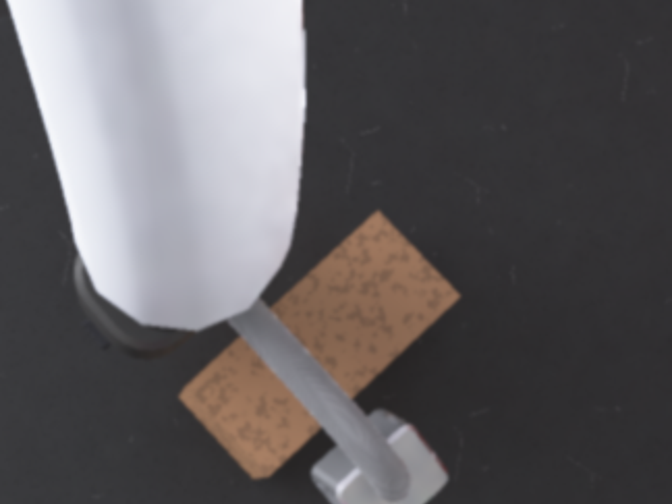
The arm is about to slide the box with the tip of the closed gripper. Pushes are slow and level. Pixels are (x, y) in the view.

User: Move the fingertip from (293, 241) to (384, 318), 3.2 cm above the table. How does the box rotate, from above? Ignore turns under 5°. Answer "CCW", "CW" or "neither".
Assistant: CW
